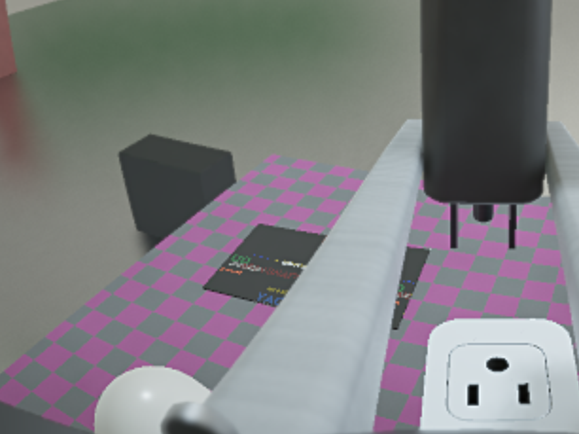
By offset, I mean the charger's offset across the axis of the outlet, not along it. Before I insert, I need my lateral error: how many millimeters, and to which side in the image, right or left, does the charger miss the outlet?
4.4 mm, left
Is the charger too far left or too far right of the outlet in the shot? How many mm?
Left, 4.4 mm
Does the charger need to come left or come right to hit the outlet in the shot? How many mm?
Right, 4.4 mm
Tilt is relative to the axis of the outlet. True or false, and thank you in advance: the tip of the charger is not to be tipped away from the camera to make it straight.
False
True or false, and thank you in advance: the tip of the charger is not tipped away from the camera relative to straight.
True
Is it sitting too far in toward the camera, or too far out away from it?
Too far out away from it
